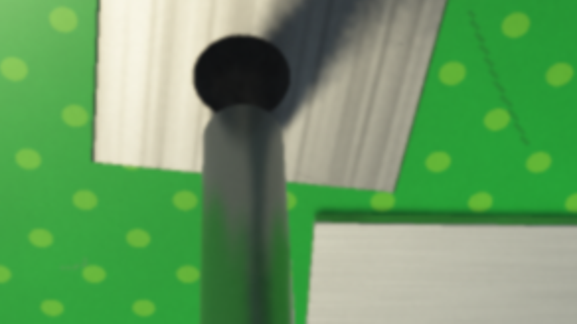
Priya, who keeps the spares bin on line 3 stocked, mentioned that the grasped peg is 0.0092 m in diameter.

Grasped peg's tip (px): [243, 140]
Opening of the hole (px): [241, 78]
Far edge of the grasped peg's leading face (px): [243, 173]
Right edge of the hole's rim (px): [290, 77]
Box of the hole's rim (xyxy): [192, 34, 290, 119]
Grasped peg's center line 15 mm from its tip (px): [244, 222]
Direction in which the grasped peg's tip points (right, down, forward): [-0.04, -0.74, 0.67]
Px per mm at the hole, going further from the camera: 7.8
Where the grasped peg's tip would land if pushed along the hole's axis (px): [242, 123]
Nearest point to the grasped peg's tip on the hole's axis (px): [241, 94]
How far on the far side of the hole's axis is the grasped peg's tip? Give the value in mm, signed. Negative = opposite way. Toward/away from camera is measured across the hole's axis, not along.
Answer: 6
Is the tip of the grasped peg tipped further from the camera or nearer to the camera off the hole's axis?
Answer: Further
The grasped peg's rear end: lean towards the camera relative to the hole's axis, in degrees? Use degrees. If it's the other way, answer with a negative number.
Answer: 2
